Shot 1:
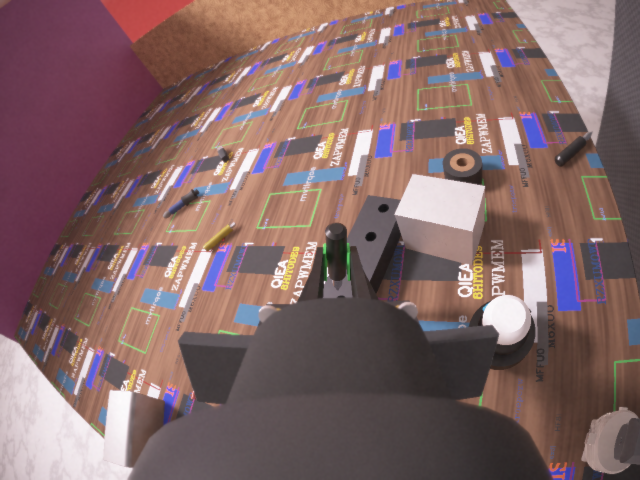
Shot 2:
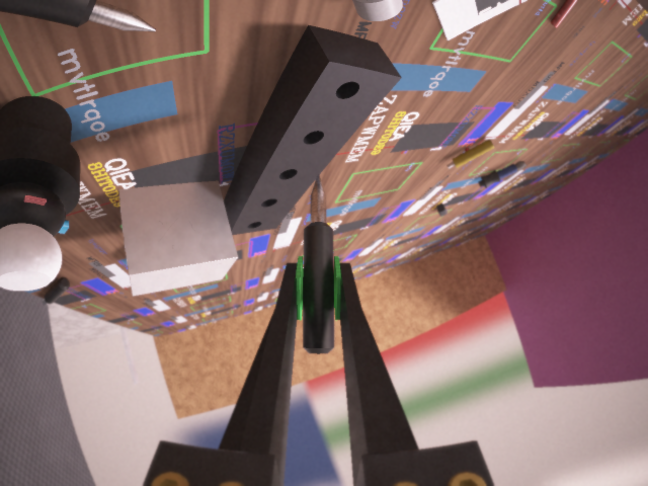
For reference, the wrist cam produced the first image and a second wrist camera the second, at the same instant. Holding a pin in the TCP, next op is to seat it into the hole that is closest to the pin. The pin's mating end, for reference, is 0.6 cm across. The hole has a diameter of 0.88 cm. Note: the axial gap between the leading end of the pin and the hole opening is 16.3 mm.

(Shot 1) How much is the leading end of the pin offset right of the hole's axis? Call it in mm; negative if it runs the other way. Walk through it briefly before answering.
Leading end at x=337, y=289, hole at x=340, y=301
Gap along the axis ≈ 16.3 mm
Pushed straight in, it lands at x=345, y=299
Its miss has a component of 5.1 px right
Scale that way ≈ 1.4 px/mm
Offset = 5.1 / 1.4 = 3.6 mm
Answer: 3.6
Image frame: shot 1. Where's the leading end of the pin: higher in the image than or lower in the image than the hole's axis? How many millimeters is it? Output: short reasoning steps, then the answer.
Leading end at x=337, y=289, hole at x=340, y=301
Gap along the axis ≈ 16.3 mm
Pushed straight in, it lands at x=345, y=299
Its miss has a component of 0.7 px up in the image
Scale that way ≈ 1.31 px/mm
Offset = 0.7 / 1.31 = 0.5 mm
Answer: 0.5 mm higher
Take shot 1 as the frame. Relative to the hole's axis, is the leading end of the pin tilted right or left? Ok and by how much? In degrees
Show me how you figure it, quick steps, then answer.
Leading end at x=337, y=289
50 mm back along its center line: x=336, y=246
If it were straight, that would be at x=305, y=250
The difference has a component of 30.0 px right
At about 1.83 px/mm, that's 30.0 / 1.83 = 16.4 mm
Its rear end leans asin(16.4 / 50) = 19° that way, so its leading end points left
Answer: 19° left
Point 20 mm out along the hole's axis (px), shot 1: x=330, y=289
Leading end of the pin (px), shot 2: x=318, y=174
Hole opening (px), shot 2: x=313, y=137
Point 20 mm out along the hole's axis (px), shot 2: x=330, y=179
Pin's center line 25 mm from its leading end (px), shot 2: x=318, y=238
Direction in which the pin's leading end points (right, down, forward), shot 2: [0.00, -0.96, 0.27]
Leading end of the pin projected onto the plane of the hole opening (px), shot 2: x=305, y=141
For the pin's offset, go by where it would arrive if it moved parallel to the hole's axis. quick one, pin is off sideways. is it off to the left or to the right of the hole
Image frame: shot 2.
to the left
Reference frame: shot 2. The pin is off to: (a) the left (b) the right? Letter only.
a
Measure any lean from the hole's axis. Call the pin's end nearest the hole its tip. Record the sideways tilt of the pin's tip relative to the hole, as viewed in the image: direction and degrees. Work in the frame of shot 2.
Right, 19°
